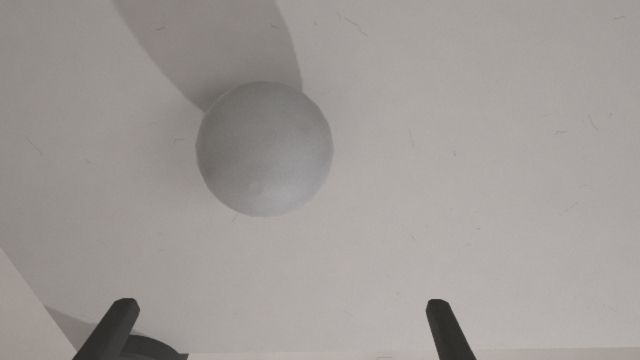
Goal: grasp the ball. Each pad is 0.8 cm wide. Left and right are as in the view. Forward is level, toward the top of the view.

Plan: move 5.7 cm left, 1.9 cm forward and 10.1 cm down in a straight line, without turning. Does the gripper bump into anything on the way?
Yes.
